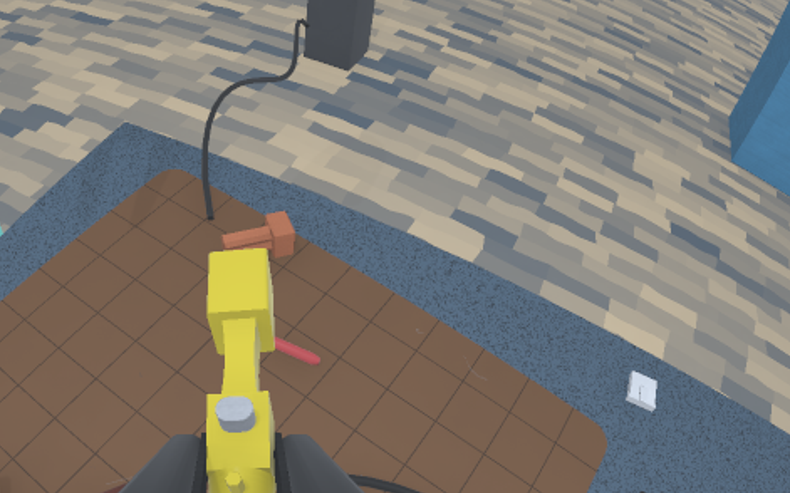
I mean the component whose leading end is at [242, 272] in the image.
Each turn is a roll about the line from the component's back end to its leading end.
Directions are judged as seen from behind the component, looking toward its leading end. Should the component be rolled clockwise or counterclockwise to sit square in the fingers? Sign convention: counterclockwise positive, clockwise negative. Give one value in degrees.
-7

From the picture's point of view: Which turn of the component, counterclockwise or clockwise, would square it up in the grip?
clockwise

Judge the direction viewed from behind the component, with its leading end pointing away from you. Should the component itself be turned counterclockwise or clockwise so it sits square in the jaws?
clockwise

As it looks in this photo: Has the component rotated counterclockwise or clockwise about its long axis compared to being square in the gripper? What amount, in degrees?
counterclockwise, 7°
